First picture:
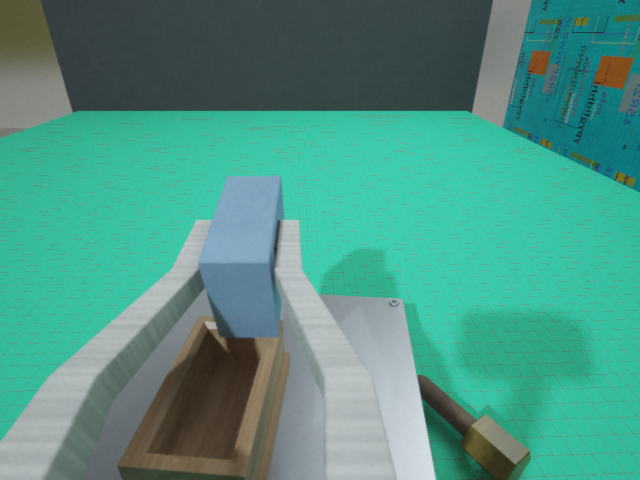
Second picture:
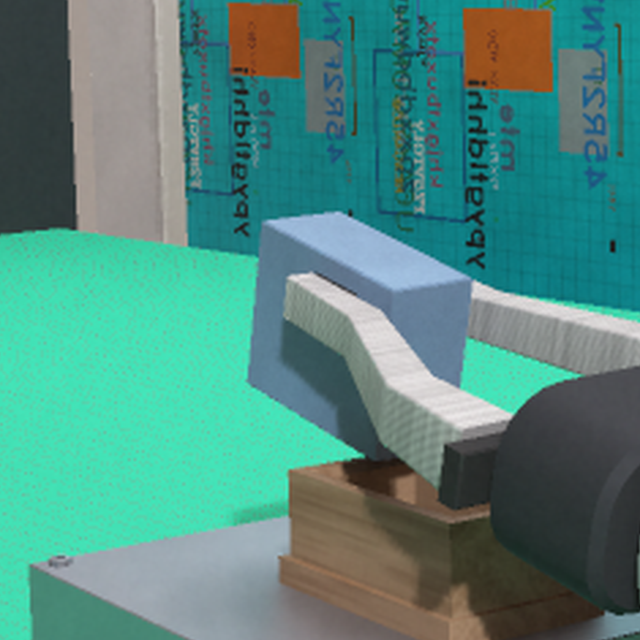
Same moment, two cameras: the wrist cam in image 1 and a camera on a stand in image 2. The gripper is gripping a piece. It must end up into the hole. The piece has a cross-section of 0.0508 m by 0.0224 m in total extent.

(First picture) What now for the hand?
Swing the piece's rear end 3.7 degrees right and 12.3 degrees to the far side, pivoting on its bottom. Roll it 4.5 degrees clockwise, as seen from its rear end. Move the piece 19.0 mm left and 38.9 mm to the near side. Then push it straight in.
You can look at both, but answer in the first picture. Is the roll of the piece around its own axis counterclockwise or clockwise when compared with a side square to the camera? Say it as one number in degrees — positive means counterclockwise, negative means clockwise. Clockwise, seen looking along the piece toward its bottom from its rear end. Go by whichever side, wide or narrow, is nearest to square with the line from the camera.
-13.7
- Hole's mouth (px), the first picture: [216, 378]
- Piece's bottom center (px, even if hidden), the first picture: [257, 288]
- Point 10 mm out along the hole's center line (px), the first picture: [213, 357]
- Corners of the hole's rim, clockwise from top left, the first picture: [207, 324], [267, 328], [230, 455], [145, 448]
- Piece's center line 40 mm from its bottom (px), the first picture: [245, 215]
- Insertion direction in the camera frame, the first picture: [-0.01, 0.88, 0.47]
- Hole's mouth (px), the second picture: [434, 482]
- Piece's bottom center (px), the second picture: [348, 415]
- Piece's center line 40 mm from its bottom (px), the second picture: [365, 253]
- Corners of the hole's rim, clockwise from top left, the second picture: [321, 470], [414, 454], [553, 495], [456, 514]
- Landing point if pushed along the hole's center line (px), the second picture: [348, 447]
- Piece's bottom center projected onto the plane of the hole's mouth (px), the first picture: [258, 302]
